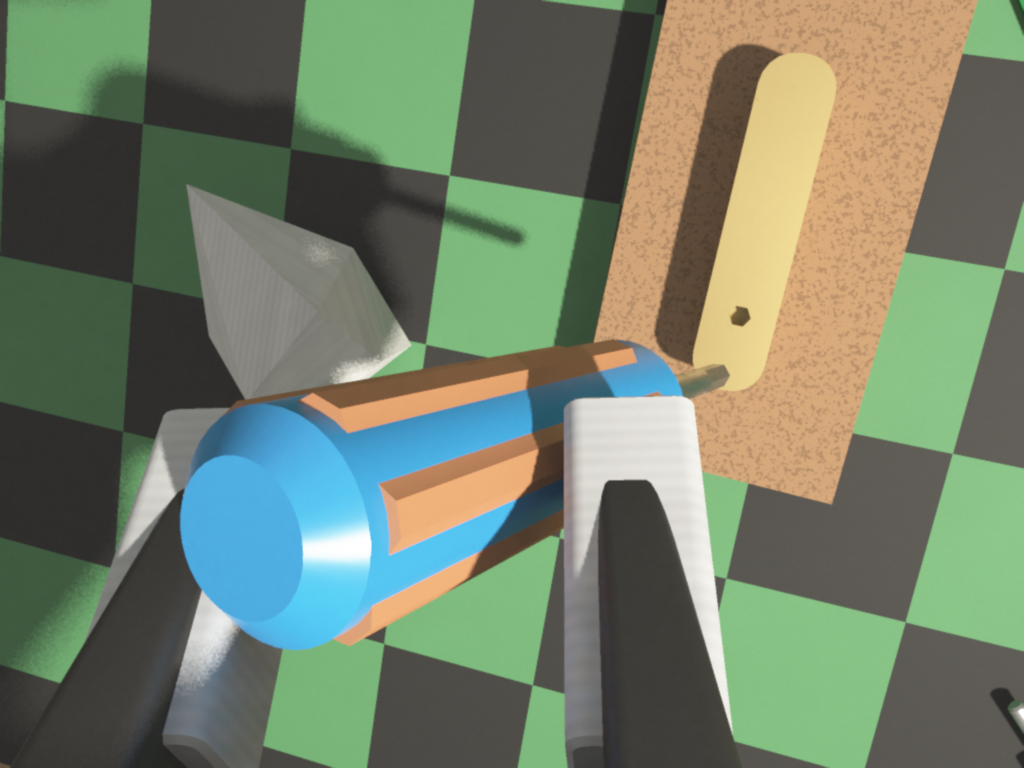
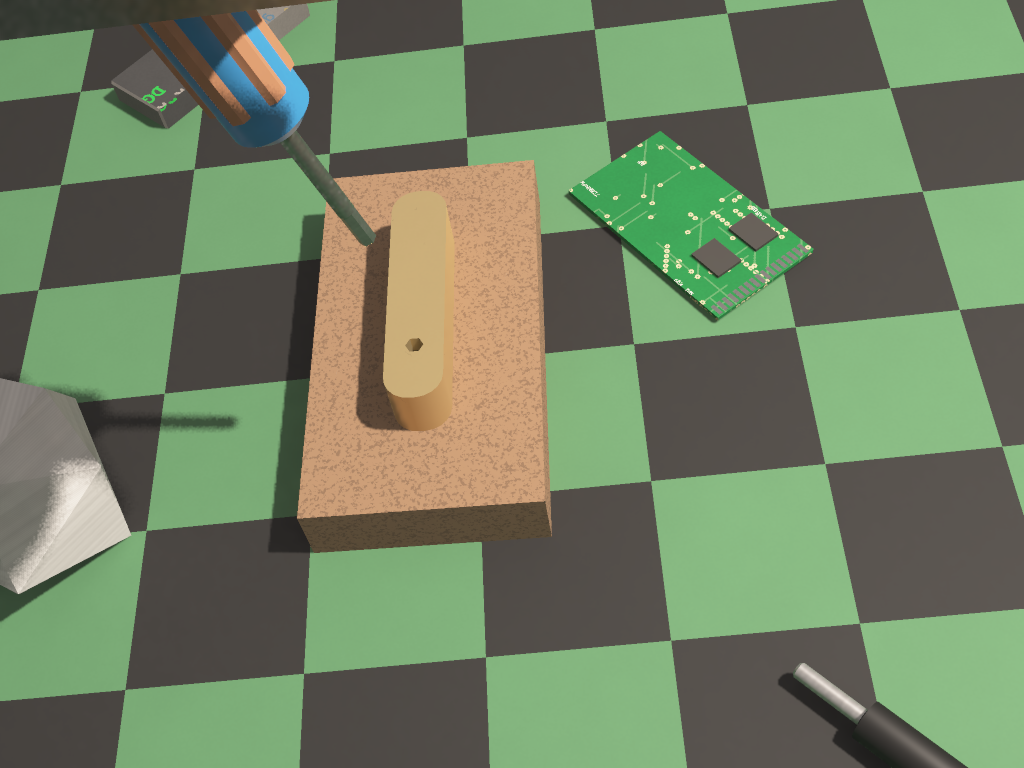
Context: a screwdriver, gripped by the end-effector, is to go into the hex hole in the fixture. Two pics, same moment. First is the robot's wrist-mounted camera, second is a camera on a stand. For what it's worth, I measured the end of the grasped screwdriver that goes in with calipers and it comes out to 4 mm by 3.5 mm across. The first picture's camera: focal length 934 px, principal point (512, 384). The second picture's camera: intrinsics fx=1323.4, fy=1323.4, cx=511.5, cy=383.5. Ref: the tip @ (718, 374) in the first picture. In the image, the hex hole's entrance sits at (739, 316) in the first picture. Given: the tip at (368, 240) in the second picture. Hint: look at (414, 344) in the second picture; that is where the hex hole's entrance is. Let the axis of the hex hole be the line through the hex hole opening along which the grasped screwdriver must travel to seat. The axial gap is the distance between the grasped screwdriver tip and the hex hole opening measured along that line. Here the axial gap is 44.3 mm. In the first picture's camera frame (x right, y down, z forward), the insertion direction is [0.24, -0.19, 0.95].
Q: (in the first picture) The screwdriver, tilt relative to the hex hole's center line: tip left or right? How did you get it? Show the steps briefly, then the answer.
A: Tip at (718, 374)
50 mm back along its center line: (583, 421)
If it were straight, that would be at (706, 456)
The difference has a component of 125.7 px left
At about 8.94 px/mm, that's 125.7 / 8.94 = 14.1 mm
Its tail end leans asin(14.1 / 50) = 16° that way, so its tip points right
Answer: Right

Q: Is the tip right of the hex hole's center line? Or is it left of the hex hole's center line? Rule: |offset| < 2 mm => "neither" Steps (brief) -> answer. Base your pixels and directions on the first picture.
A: Tip at (718, 374), hex hole at (739, 316)
Gap along the axis ≈ 44.3 mm
Pushed straight in, it lands at (724, 336)
Its miss has a component of 14.8 px left
Scale that way ≈ 5.0 px/mm
Offset = 14.8 / 5.0 = 3.0 mm
Answer: Left

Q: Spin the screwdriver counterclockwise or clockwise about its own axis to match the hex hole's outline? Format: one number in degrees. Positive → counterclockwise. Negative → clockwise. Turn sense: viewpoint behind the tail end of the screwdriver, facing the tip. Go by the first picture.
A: -14

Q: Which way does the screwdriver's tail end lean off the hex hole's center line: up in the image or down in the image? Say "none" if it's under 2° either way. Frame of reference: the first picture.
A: Up

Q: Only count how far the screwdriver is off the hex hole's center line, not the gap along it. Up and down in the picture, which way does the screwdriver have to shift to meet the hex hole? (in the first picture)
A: Up

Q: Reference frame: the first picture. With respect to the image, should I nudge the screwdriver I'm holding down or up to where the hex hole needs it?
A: up
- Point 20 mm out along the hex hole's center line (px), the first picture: (739, 329)
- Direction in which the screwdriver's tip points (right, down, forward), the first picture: [0.50, -0.11, 0.86]
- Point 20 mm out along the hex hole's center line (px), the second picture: (399, 293)
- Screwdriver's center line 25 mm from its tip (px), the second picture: (310, 164)
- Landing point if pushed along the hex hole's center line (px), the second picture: (405, 361)

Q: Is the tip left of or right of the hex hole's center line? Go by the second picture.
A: Left
